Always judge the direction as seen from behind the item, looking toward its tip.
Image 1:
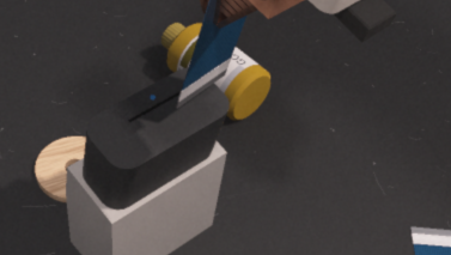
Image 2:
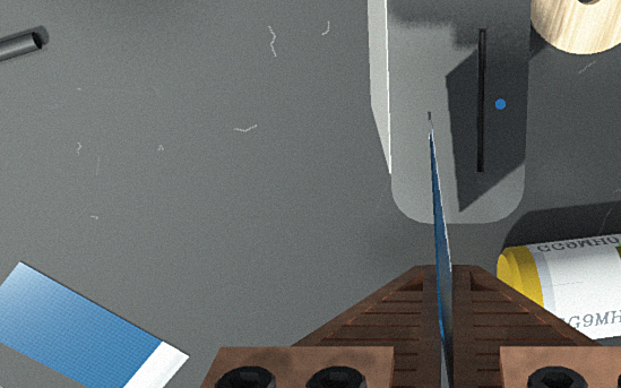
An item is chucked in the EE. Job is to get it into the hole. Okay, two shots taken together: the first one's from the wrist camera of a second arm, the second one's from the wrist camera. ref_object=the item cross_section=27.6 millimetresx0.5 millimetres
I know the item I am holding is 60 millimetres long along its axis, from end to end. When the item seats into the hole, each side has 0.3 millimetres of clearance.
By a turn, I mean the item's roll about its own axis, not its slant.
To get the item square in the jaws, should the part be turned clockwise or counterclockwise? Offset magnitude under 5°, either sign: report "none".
Clockwise
